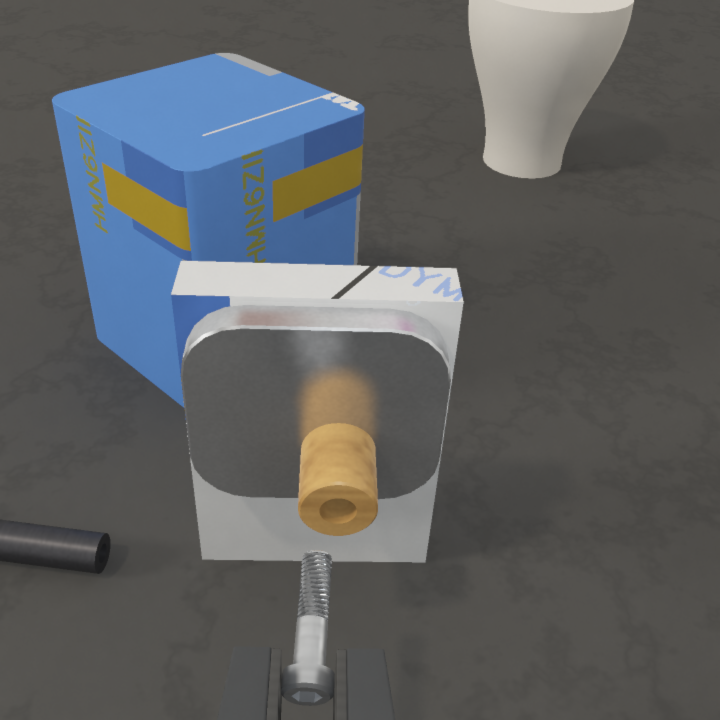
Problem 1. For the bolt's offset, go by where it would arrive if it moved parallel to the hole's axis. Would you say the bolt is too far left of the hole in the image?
Yes
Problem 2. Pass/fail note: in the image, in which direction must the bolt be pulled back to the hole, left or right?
Right
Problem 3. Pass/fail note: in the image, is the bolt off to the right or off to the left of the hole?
Off to the left
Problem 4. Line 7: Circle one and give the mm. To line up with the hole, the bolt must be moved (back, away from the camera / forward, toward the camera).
Forward, toward the camera, 2.8 mm
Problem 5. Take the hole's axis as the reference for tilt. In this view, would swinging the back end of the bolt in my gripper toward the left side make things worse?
Yes
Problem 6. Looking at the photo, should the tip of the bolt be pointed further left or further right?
It should be pointed further left.
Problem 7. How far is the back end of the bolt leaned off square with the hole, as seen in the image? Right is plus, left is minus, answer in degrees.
-3°
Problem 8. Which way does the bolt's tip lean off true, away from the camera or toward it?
Toward
